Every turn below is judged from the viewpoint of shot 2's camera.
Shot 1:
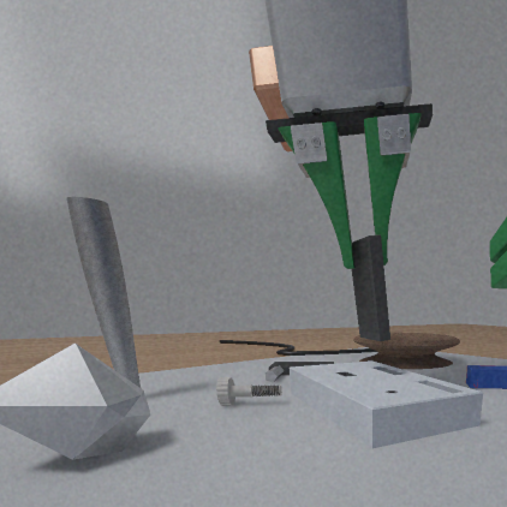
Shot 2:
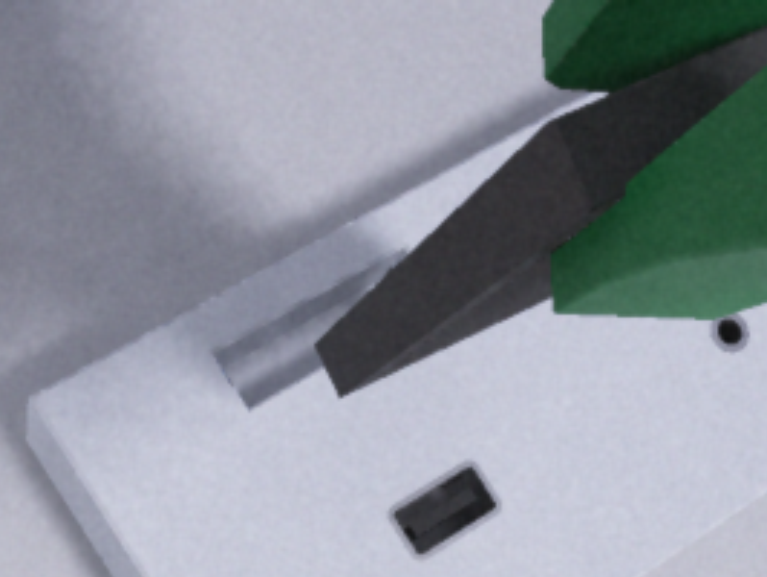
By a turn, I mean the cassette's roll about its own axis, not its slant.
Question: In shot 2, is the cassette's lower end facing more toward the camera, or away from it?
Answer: Away

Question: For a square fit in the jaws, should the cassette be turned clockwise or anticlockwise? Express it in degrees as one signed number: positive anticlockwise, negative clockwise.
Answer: -25
